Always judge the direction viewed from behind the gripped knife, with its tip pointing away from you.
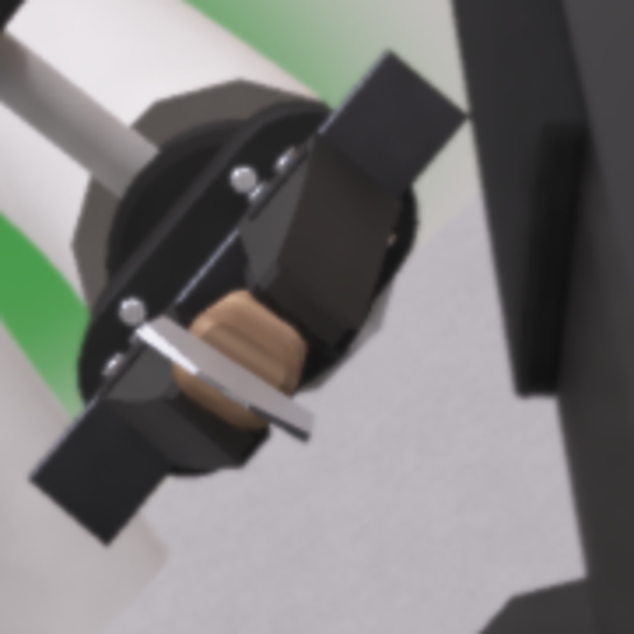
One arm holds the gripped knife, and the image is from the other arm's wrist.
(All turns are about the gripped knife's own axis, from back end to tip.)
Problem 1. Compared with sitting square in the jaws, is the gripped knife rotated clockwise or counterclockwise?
clockwise
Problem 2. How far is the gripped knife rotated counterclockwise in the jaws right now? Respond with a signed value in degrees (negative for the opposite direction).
-8
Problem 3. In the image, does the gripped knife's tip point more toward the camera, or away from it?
toward
